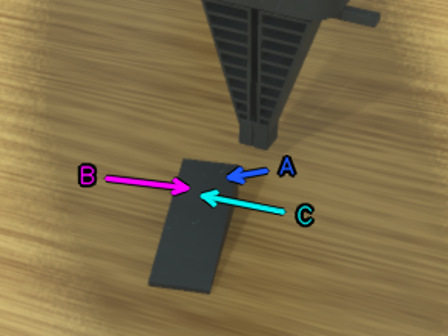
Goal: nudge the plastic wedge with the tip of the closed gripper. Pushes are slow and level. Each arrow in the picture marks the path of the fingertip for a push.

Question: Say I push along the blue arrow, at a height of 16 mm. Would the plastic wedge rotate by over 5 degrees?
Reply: Yes
